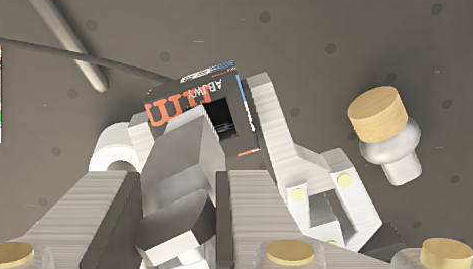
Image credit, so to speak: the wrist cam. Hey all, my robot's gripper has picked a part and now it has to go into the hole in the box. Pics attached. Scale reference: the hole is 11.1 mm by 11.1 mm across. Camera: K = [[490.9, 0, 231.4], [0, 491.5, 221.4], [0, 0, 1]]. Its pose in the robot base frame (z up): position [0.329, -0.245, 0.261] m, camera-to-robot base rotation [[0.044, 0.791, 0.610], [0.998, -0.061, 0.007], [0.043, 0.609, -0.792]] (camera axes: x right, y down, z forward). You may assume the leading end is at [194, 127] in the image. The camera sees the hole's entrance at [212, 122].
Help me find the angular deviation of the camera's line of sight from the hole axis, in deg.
13

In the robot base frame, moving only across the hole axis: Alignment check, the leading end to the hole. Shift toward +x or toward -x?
-x

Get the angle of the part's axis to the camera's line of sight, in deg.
13

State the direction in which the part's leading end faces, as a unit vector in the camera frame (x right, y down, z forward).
[-0.03, -0.40, 0.91]

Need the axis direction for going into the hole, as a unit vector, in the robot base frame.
[0.23, 0.00, -0.97]

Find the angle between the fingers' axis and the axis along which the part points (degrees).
0

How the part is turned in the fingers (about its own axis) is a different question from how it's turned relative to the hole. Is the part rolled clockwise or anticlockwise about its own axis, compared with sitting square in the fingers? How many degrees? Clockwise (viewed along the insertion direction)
26° anticlockwise

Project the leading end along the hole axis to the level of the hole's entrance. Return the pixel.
[194, 126]

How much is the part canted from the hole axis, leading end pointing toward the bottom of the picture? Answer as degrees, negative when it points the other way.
1

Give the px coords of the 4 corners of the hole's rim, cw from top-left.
[187, 109], [225, 97], [237, 135], [200, 147]

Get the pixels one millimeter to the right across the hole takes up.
3.6

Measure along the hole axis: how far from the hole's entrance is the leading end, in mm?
Hard to tell when looking along the axis: about 0 to 11 mm. A look from the side would help.

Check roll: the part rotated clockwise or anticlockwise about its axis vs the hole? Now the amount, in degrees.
9° anticlockwise

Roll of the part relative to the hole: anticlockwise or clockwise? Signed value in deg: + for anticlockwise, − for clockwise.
9

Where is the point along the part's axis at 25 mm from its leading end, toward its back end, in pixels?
[189, 152]

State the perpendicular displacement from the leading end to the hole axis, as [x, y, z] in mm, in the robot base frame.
[-0.8, 5.2, -0.2]

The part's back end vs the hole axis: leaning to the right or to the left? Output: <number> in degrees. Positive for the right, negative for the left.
0

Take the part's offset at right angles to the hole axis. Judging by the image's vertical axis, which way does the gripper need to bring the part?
Up

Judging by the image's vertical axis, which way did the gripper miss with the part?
Down
